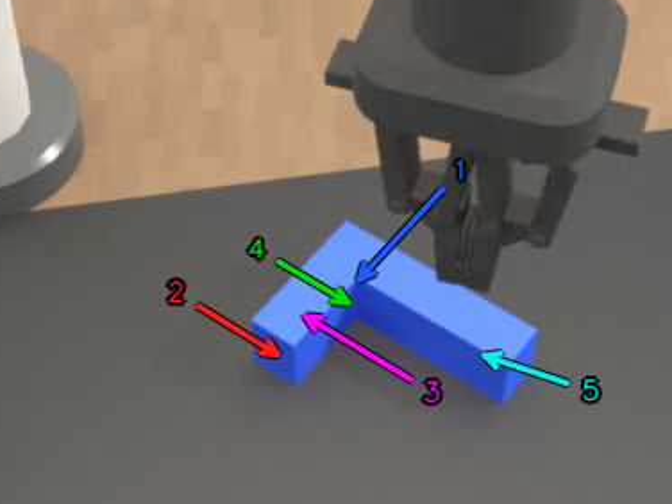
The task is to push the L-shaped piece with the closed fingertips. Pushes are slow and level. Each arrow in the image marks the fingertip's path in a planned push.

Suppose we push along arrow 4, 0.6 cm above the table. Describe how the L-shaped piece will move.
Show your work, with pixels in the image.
The push goes from (278, 261) to (347, 302).
In the image, it goes mostly right.
The center of mass is at (387, 314). Projected to the push's height, it's at (386, 325).
The push's line passes through the center of mass.
Pushing right, through the center of mass, slides it with almost no turn.
Answer: It slides along with almost no turn.
